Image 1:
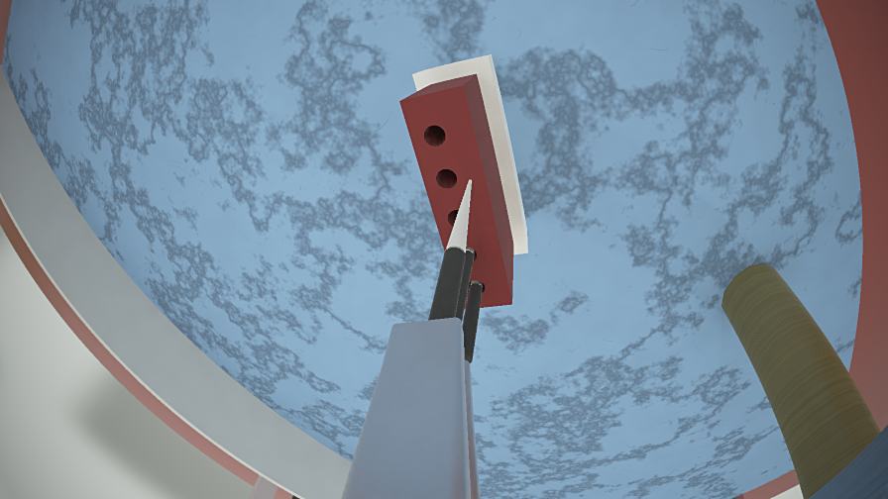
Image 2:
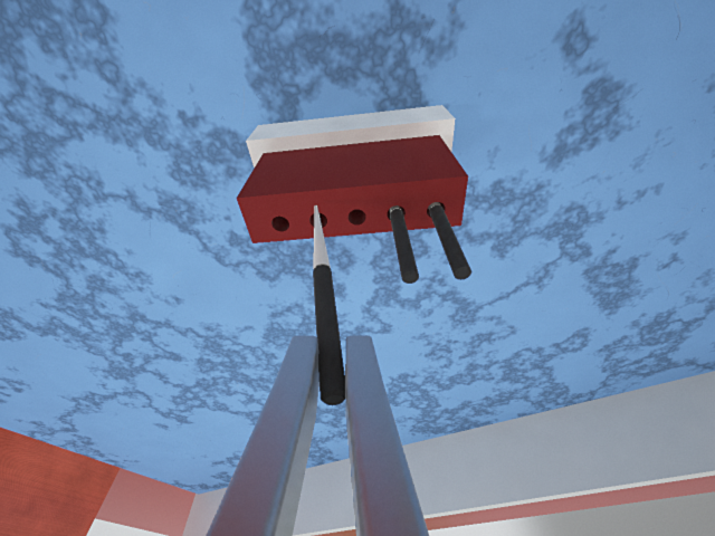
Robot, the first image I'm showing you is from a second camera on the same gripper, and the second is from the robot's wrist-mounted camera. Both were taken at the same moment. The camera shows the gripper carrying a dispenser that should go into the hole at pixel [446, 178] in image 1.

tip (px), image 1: [470, 181]
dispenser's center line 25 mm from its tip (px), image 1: [464, 210]
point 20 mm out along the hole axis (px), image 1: [439, 195]
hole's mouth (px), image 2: [318, 220]
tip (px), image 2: [316, 206]
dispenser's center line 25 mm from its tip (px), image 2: [318, 232]
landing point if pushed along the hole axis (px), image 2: [316, 201]
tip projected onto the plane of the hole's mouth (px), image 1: [471, 176]
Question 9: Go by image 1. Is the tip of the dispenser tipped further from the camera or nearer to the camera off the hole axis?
nearer
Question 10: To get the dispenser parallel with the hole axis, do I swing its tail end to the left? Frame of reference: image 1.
yes
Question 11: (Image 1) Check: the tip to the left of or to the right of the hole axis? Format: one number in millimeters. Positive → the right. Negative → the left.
10.7
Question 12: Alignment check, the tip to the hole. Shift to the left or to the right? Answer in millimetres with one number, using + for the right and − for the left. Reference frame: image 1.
-10.7
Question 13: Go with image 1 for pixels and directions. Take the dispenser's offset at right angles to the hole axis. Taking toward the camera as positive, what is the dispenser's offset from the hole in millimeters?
5.7 mm
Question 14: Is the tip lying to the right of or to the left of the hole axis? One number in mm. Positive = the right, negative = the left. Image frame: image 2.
-2.5
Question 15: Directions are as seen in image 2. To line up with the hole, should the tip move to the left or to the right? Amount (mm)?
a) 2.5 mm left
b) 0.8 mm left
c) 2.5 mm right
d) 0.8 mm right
c
